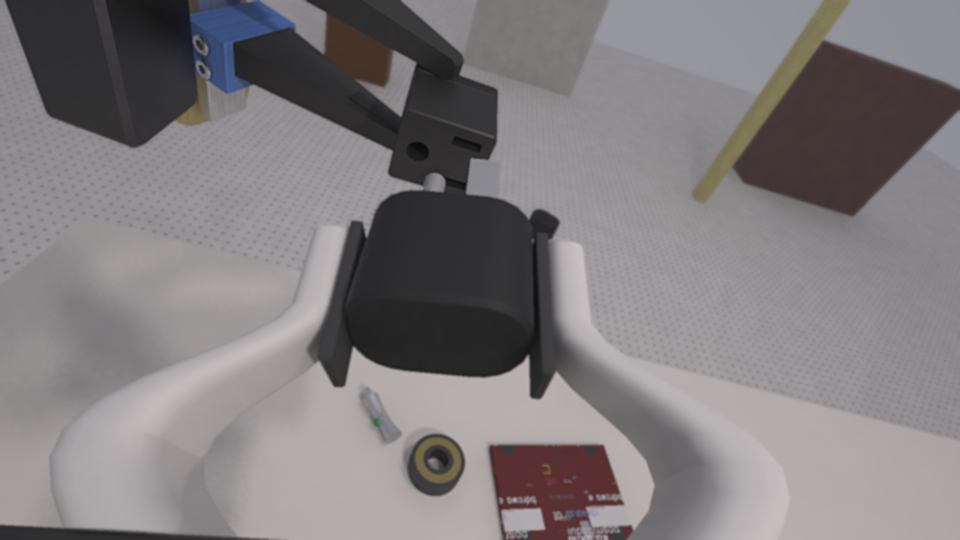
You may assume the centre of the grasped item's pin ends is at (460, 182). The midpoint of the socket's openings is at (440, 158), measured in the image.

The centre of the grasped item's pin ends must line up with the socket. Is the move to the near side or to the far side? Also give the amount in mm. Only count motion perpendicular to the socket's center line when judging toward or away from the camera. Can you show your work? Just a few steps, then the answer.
Leading end at (460, 182), socket at (440, 158)
Gap along the axis ≈ 13.2 mm
Pushed straight in, it lands at (464, 149)
Its miss has a component of 13.0 px to the near side
Scale that way ≈ 3.34 px/mm
Offset = 13.0 / 3.34 = 3.9 mm
Answer: 3.9 mm to the far side
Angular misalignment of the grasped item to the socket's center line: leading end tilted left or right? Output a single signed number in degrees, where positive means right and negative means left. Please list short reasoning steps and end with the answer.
Leading end at (460, 182)
30 mm back along its center line: (446, 282)
If it were straight, that would be at (450, 283)
The difference has a component of 4.1 px left
At about 5.33 px/mm, that's 4.1 / 5.33 = 0.8 mm
Its tail end leans asin(0.8 / 30) = 2° that way, so its leading end points right
Answer: 2
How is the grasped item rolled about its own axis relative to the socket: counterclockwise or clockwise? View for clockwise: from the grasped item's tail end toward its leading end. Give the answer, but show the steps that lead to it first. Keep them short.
Across its leading end, its midline runs from (425, 179) to (496, 185)
Matched to the socket, that would run from (426, 171) to (494, 193)
So it's rolled about 16° counterclockwise
Answer: Counterclockwise
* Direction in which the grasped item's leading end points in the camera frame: [0.07, -0.75, 0.65]
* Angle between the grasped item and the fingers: 7°
